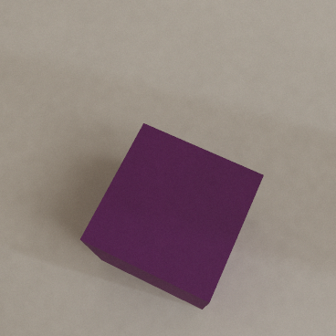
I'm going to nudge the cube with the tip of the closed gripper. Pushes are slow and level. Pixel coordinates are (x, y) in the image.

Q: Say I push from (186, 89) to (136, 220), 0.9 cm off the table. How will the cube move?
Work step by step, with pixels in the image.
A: In the image, it goes mostly down.
The center of mass is at (174, 221). Projected to the push's height, it's at (174, 230).
The push's line passes left of the center of mass.
Pushing down, left of the center of mass, turns it counterclockwise.
Answer: It slides, and turns counterclockwise by about 50° (seen from above).
